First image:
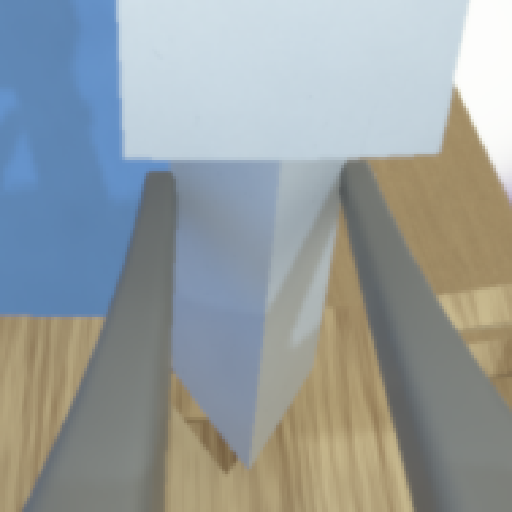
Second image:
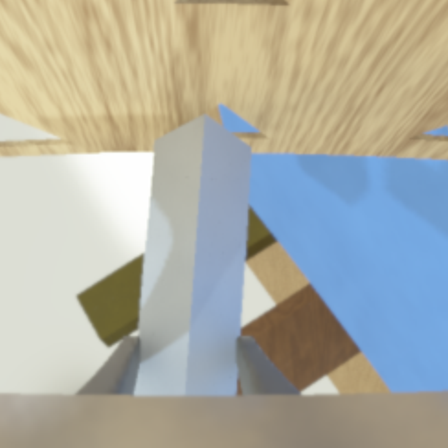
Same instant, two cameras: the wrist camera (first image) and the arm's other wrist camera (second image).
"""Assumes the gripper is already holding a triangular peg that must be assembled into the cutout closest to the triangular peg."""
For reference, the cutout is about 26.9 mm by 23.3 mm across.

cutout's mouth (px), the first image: [223, 401]
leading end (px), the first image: [244, 401]
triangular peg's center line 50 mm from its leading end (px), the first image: [260, 223]
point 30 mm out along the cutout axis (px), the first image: [214, 310]
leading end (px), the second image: [203, 134]
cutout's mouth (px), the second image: [218, 127]
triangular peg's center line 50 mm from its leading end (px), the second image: [188, 343]
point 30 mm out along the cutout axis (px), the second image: [219, 247]
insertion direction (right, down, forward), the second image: [0.00, -1.00, 0.09]
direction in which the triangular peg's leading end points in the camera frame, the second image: [0.07, -0.99, 0.07]
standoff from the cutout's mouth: 2.5 mm
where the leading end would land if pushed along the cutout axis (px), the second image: [203, 124]
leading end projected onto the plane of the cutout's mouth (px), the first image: [245, 408]
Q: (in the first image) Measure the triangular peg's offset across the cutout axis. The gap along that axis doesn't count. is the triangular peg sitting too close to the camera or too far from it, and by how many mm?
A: too close to the camera, 1.8 mm
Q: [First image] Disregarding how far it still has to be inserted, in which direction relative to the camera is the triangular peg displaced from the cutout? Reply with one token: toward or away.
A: toward
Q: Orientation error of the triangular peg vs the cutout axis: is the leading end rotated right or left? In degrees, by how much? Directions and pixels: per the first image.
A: left, 4 deg
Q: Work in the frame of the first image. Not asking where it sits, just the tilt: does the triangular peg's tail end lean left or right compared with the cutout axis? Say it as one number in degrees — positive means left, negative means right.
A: -4
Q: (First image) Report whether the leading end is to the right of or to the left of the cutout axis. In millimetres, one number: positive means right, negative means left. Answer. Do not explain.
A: 3.6
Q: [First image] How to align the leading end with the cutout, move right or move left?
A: left
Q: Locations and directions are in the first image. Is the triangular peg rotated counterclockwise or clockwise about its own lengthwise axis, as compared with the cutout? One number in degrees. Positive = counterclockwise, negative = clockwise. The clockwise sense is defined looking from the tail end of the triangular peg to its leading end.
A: 0
